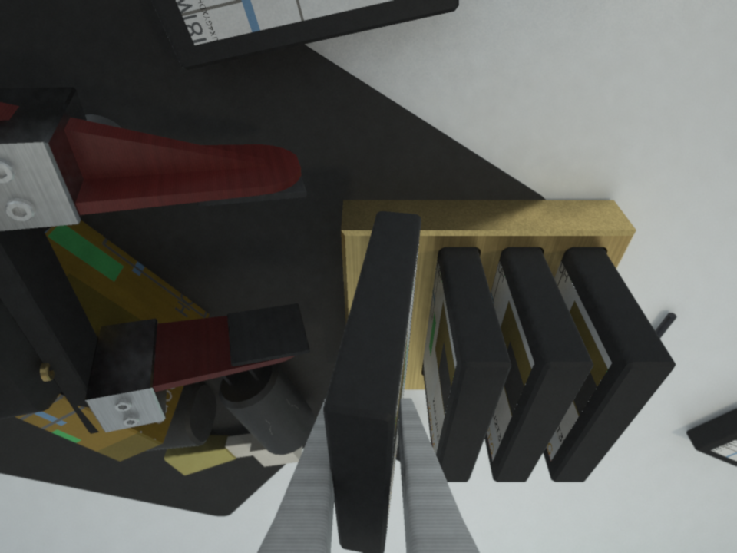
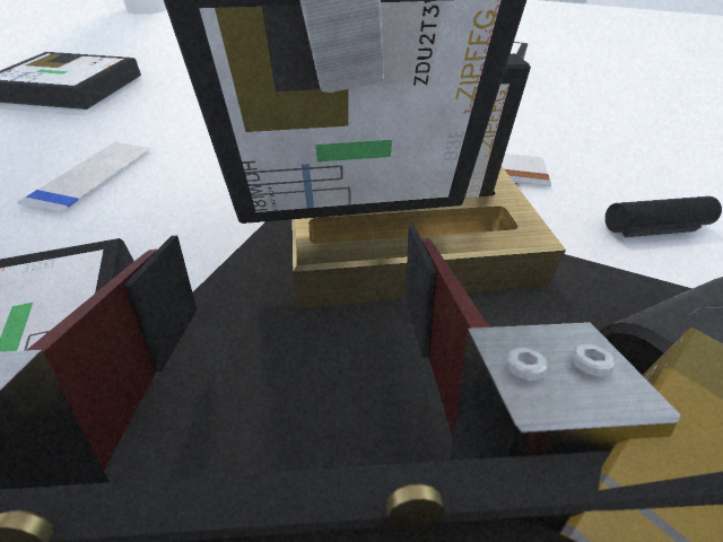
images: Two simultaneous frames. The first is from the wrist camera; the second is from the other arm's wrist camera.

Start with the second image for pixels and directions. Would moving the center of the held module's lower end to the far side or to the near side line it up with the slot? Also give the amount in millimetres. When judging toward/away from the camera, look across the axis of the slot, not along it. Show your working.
The second image: leading end at [351, 202], slot at [413, 223]
The first image: leading end at [394, 302], slot at [392, 321]
Let g be the gap along the axis, d the offset away from the second image's camera, and s the offset to the right in the second image
s ≈ -20.1 mm
In the second image it looks 4.1 mm out along the axis: 0.8 g + 0.6 d + 0.06 s = 4.1
In the first image it looks 0.8 mm across the axis (right is positive): 0.96 d - 0.29 s = 0.8
Solving: g = 10.6 mm, d = -5.2 mm
Answer: Far side, 5.2 mm

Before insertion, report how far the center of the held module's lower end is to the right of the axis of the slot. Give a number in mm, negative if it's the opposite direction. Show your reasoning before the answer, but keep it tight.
Leading end at [351, 202], slot at [413, 223]
Gap along the axis ≈ 10.5 mm
Pushed straight in, it lands at [351, 229]
Its miss has a component of 61.1 px left
Scale that way ≈ 3.04 px/mm
Offset = 61.1 / 3.04 = 20.1 mm
Answer: -20.1

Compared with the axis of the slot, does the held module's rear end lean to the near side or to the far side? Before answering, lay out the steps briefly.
If it were straight, the held module would be seen about 56° from end-on
It's seen about 46° from end-on
Its rear end leans 56 - 46 = 10° to the near side, so its leading end points to the far side
Answer: Near side

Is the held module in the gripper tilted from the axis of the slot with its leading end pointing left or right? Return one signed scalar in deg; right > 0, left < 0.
-1

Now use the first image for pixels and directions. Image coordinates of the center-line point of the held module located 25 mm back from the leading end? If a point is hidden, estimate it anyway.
[383, 365]

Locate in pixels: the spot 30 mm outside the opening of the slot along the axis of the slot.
[396, 392]

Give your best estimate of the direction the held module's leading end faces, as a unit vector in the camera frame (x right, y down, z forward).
[0.16, -0.65, 0.74]

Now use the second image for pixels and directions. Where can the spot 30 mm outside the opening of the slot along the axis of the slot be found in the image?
[425, 137]

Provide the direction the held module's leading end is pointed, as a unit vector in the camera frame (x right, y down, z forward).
[-0.02, 0.59, 0.81]

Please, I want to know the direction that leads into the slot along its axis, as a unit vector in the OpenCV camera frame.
[-0.02, 0.71, 0.70]

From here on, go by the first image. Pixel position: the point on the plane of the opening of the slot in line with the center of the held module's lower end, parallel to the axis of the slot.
[392, 279]

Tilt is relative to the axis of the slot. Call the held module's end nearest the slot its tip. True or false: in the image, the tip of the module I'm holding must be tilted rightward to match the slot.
False

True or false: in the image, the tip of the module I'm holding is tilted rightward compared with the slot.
True
